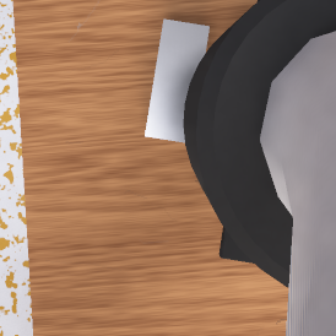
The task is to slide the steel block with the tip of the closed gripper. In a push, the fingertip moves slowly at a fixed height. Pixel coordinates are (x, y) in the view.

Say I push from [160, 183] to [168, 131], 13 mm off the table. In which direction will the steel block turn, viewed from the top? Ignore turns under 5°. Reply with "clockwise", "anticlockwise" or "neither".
neither

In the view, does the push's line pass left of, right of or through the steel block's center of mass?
Through it

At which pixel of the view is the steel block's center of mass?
[176, 81]

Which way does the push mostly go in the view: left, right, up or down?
up
